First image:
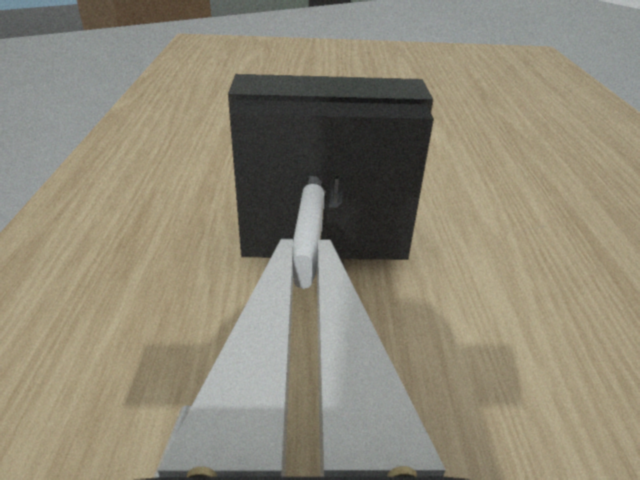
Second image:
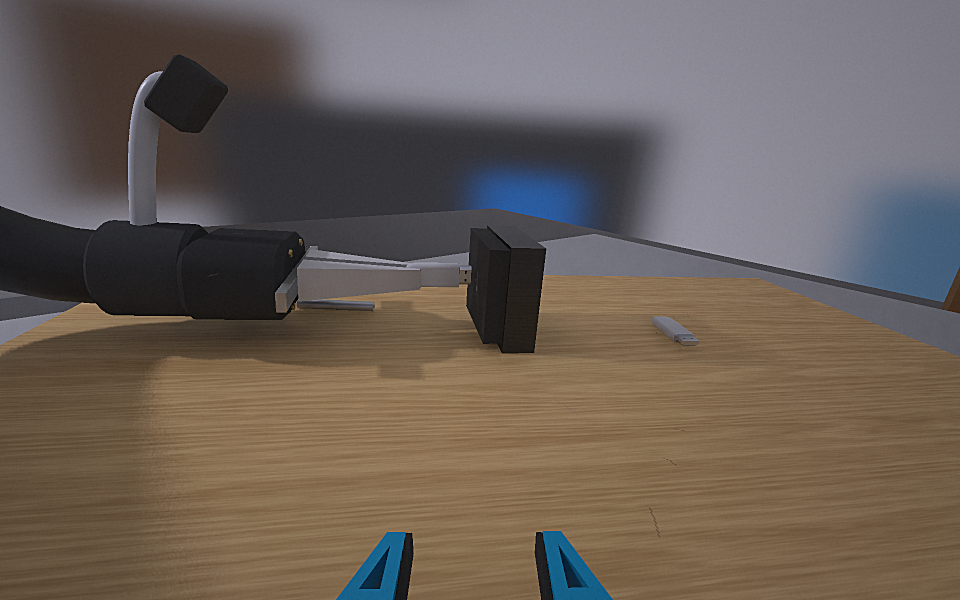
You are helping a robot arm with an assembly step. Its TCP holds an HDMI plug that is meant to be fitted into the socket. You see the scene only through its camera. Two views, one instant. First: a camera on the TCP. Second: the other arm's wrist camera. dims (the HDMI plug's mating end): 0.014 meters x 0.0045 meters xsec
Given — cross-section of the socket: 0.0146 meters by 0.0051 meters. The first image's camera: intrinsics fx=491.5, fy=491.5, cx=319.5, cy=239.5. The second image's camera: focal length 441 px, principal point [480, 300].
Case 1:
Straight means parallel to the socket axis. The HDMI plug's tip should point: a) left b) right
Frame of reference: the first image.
a
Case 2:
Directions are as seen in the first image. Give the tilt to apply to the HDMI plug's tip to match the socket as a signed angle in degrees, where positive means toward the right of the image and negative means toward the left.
-5°
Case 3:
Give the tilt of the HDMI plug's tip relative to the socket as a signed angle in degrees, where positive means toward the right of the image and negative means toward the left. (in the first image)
+5°
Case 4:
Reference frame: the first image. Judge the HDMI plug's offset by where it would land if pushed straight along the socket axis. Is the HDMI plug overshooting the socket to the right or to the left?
left
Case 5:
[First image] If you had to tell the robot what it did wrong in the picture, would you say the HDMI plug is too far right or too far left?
I'd say it's too far left.
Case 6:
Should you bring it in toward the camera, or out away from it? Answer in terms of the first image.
Out away from it
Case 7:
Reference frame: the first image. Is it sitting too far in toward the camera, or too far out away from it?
Too far in toward the camera
